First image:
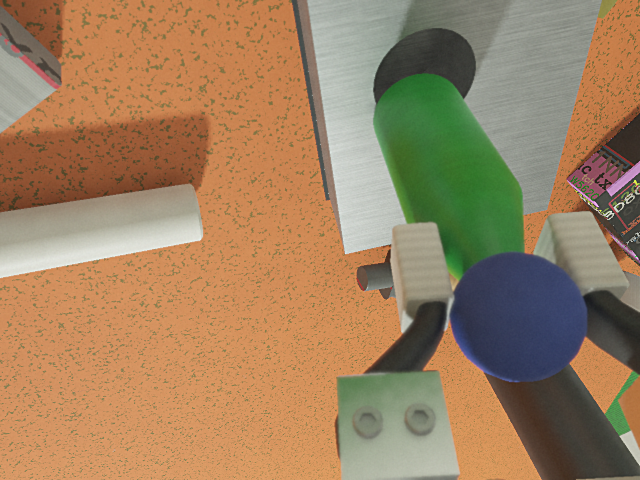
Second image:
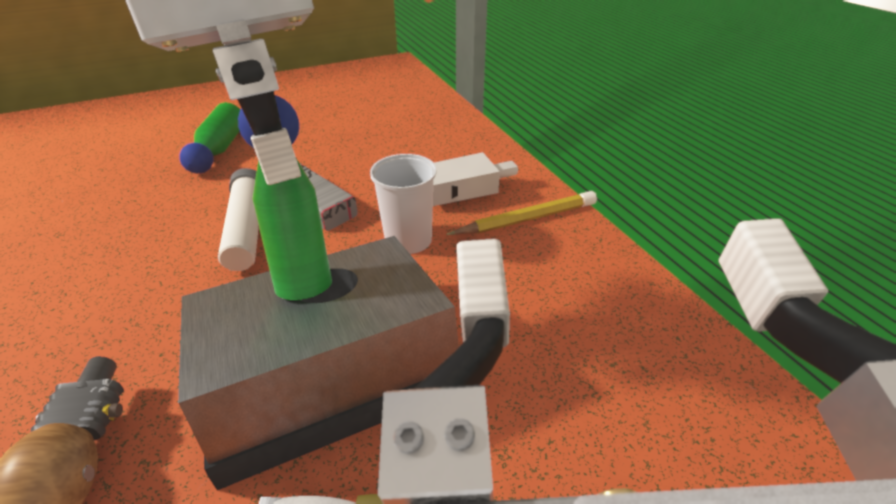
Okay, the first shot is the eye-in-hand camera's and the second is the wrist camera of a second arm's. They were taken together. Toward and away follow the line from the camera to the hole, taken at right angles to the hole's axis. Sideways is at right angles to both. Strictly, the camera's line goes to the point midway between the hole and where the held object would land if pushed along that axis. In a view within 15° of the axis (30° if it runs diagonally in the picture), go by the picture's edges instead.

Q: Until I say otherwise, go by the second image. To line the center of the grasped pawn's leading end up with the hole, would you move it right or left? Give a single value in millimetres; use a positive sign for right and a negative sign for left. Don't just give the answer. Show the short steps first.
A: Leading end at [303, 286], hole at [326, 284]
Gap along the axis ≈ 1.4 mm
Pushed straight in, it lands at [304, 288]
Its miss has a component of 22.2 px left
Scale that way ≈ 2.11 px/mm
Offset = 22.2 / 2.11 = 10.5 mm
Answer: 10.5
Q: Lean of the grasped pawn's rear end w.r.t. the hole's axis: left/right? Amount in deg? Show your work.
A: Leading end at [303, 286]
50 mm back along its center line: [283, 188]
If it were straight, that would be at [277, 191]
The difference has a component of 6.3 px right
At about 2.35 px/mm, that's 6.3 / 2.35 = 2.7 mm
Its rear end leans asin(2.7 / 50) = 3° that way, so its leading end points left
Answer: Right, 3°
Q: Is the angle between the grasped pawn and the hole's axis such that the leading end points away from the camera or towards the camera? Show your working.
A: If it were straight, the grasped pawn would be seen about 60° from end-on
It's seen about 63° from end-on
Its rear end leans 63 - 60 = 3° away from the camera, so its leading end points towards the camera
Answer: Towards
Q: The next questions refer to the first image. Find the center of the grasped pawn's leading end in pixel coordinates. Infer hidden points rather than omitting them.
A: [416, 115]
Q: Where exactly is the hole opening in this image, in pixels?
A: [424, 80]
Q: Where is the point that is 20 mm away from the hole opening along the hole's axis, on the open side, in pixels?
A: [447, 116]
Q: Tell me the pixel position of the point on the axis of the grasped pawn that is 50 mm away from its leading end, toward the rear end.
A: [468, 220]
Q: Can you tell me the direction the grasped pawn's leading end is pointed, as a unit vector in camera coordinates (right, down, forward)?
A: [-0.10, -0.67, 0.74]
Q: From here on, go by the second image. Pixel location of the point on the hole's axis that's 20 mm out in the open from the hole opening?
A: [317, 249]
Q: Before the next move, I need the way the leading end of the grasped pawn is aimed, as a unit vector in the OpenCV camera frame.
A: [0.06, 0.90, 0.42]
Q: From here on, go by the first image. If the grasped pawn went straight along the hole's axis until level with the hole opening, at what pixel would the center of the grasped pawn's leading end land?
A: [415, 113]
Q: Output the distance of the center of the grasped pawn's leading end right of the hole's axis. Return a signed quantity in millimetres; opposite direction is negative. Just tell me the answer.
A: -7.0
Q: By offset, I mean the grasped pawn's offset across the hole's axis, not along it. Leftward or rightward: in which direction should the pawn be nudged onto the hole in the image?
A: Rightward
